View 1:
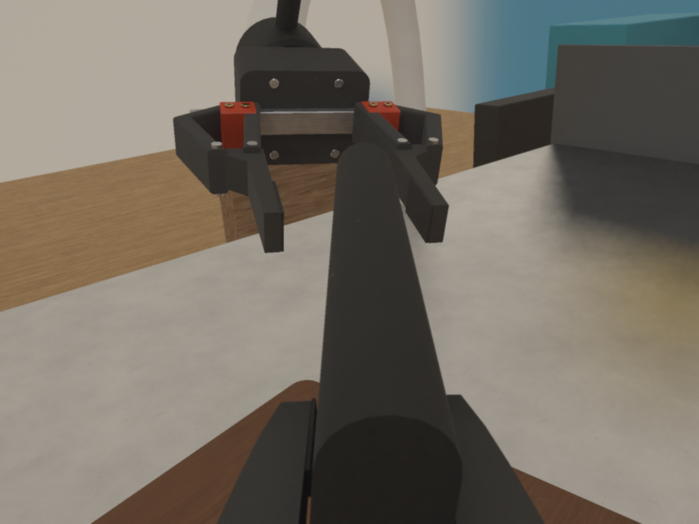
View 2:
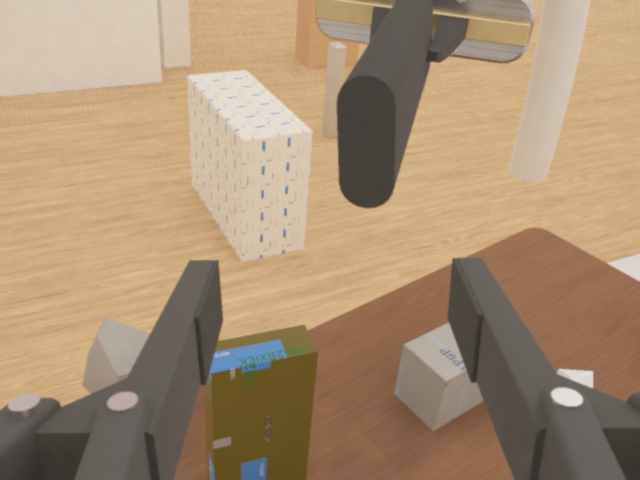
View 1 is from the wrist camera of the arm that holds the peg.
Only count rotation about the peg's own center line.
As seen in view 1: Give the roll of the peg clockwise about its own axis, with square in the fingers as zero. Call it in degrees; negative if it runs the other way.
7

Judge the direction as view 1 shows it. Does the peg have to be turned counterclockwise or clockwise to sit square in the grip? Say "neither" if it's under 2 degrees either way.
counterclockwise
